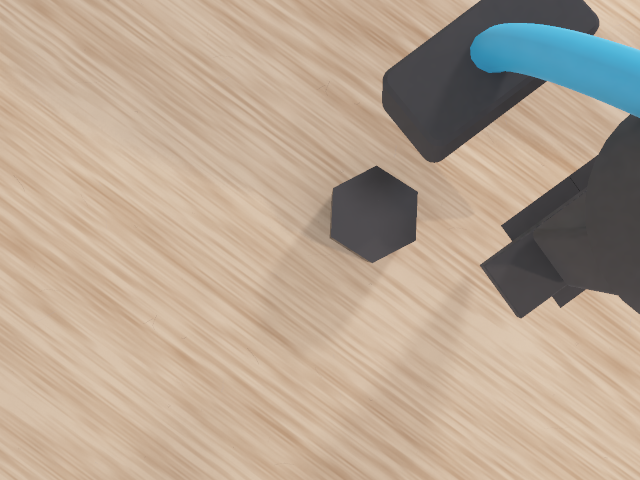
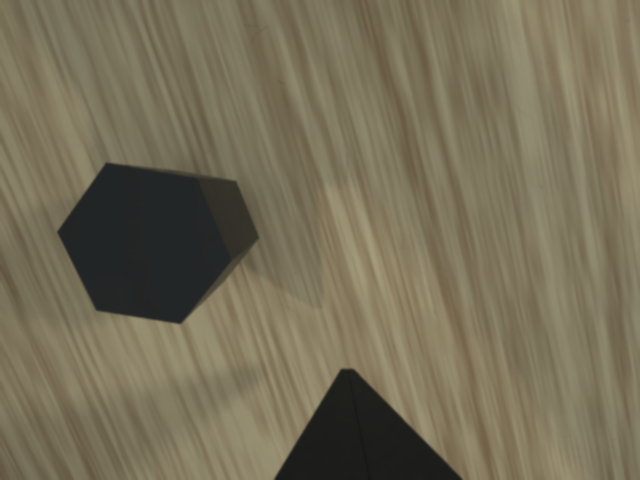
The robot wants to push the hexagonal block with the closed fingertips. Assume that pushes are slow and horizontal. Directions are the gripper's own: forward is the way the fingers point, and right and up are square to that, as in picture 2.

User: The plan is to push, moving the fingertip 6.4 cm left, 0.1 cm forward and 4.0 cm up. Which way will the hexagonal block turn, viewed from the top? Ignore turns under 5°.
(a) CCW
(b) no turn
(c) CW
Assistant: c

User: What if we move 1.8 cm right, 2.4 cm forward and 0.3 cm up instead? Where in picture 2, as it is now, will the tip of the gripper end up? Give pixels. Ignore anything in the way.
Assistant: (386, 336)
